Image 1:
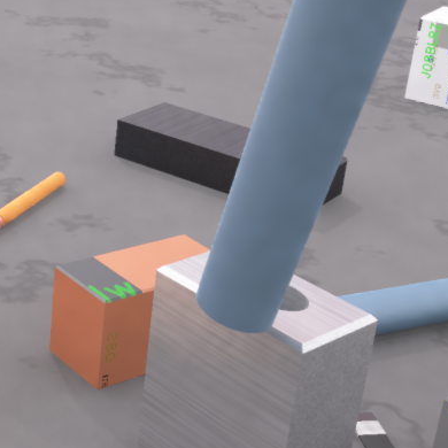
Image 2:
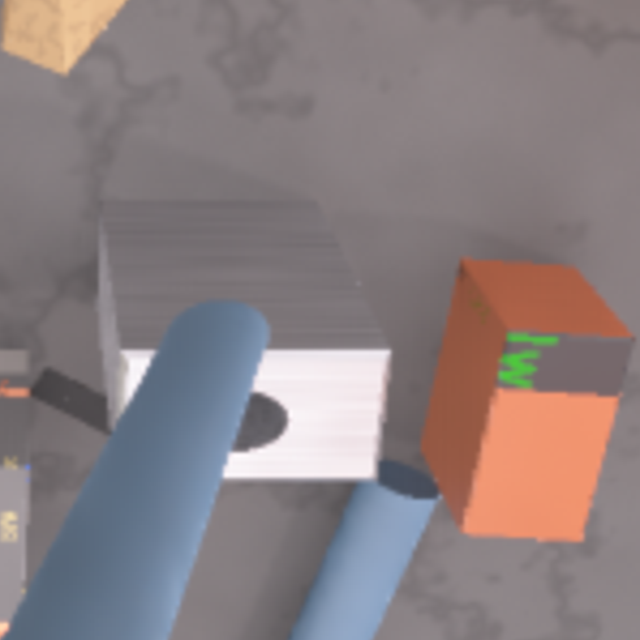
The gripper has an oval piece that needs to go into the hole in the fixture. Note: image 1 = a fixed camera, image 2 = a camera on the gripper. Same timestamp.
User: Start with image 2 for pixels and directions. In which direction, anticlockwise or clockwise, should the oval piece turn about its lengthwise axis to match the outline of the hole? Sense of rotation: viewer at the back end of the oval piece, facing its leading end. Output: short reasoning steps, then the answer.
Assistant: Across its leading end, its midline runs from (167, 352) to (265, 322)
Matched to the hole, that would run from (163, 329) to (270, 346)
So it's rolled about 26° anticlockwise
=> Clockwise

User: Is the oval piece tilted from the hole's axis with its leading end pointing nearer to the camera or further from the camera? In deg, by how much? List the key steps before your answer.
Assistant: Leading end at (215, 337)
50 mm back along its center line: (143, 503)
If it were straight, that would be at (278, 573)
The difference has a component of 78.1 px nearer to the camera
At about 6.88 px/mm, that's 78.1 / 6.88 = 11.4 mm
Its back end leans asin(11.4 / 50) = 13° that way, so its leading end points further from the camera
=> 13 degrees further

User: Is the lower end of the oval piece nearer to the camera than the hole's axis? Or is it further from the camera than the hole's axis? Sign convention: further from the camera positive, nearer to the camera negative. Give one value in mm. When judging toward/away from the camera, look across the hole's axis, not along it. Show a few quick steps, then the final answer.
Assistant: Image 2: leading end at (215, 337), hole at (236, 421)
Image 1: leading end at (234, 307), hole at (274, 293)
Let g be the gap along the axis, d the offset away from image 2's camera, and s the offset to the right in image 2
s ≈ 0.3 mm
In image 2 it looks -12.7 mm out along the axis: 0.61 g + 0.8 d = -12.7
In image 1 it looks -4.1 mm out along the axis: 0.89 g + 0.42 d + 0.17 s = -4.1
Solving: g = 4.4 mm, d = -19.2 mm
=> -19.2

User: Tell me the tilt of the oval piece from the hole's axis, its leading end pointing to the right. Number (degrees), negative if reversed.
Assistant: +15
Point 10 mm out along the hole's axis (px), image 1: (280, 253)
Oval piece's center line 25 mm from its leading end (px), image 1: (266, 221)
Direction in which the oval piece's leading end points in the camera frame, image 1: [-0.20, 0.70, 0.68]
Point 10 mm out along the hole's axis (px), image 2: (246, 461)
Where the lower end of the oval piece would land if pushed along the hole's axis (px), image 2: (211, 322)
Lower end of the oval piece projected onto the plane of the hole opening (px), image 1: (232, 326)

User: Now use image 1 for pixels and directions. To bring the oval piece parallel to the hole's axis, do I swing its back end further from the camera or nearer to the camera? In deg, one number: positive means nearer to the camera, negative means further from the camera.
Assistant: -19

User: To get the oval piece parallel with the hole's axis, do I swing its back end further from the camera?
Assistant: Yes
